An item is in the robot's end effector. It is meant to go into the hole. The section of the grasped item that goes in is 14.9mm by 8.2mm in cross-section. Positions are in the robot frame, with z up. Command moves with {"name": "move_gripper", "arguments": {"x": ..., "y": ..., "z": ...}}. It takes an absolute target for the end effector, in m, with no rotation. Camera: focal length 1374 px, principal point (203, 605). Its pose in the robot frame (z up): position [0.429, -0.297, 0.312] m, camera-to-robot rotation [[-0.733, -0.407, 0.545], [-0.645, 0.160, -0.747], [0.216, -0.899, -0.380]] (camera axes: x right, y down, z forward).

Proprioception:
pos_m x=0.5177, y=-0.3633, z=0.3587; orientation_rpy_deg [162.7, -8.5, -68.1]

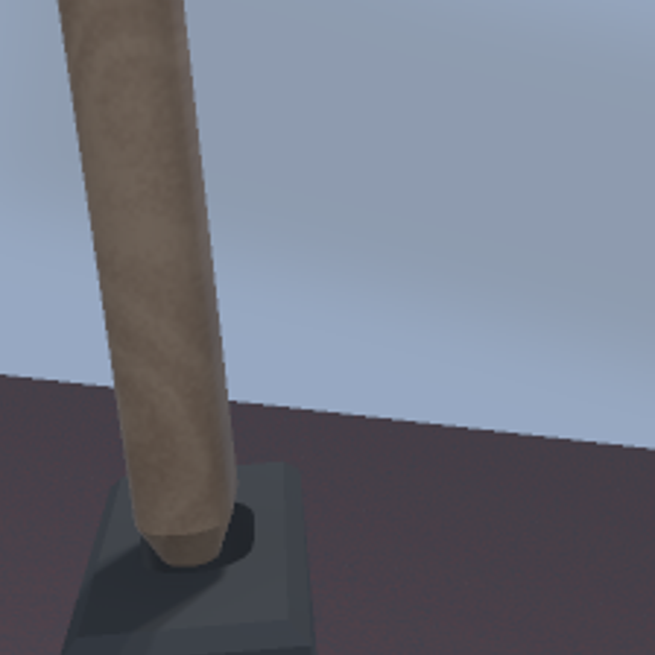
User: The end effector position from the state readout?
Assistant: x=0.5177, y=-0.3633, z=0.3587
